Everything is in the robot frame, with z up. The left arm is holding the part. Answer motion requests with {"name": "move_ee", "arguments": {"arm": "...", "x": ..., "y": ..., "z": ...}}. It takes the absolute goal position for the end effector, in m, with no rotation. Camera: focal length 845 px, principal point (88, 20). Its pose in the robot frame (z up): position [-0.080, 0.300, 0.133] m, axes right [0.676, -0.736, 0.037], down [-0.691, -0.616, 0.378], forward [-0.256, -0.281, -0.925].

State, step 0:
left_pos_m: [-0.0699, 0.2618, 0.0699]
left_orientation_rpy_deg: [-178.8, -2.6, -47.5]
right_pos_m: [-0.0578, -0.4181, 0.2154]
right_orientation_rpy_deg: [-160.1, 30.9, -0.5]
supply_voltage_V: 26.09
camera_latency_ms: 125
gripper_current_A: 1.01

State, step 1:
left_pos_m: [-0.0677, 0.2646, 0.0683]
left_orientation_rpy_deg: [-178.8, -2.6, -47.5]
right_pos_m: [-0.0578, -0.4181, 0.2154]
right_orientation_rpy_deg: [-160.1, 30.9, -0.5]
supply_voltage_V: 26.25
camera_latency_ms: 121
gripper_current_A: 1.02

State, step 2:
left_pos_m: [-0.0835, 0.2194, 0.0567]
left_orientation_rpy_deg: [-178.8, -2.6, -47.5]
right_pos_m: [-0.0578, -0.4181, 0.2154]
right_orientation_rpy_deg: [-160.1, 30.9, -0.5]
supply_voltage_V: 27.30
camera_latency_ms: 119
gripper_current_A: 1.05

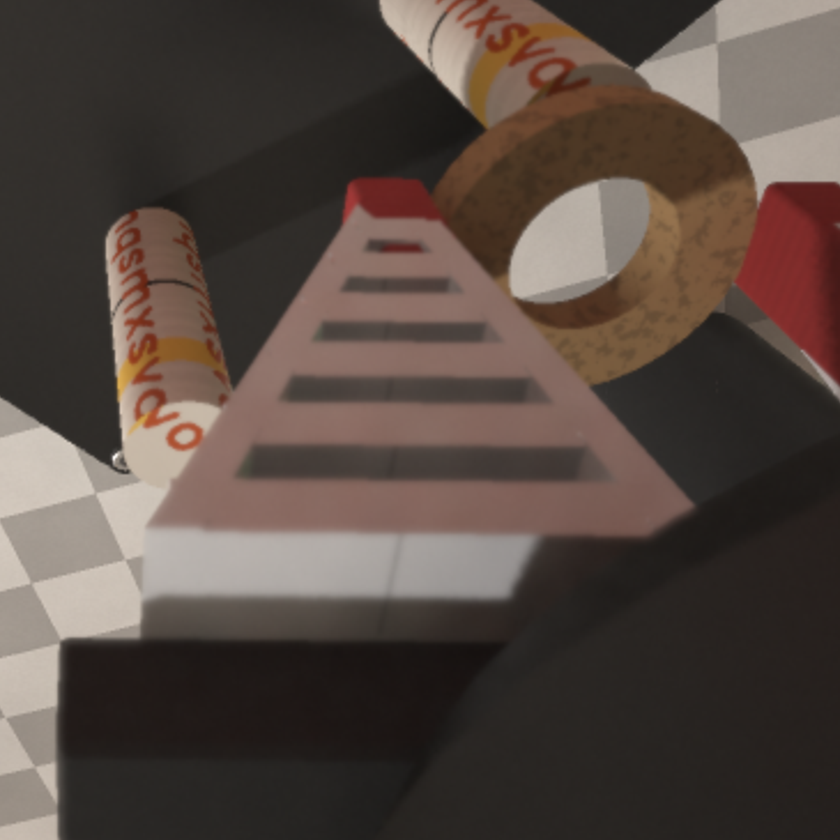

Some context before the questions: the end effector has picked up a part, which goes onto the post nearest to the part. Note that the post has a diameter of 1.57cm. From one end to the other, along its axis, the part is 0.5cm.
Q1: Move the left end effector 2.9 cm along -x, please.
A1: {"name": "move_ee", "arguments": {"arm": "left", "x": -0.1125, "y": 0.2194, "z": 0.0567}}
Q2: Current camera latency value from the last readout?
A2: 119 ms
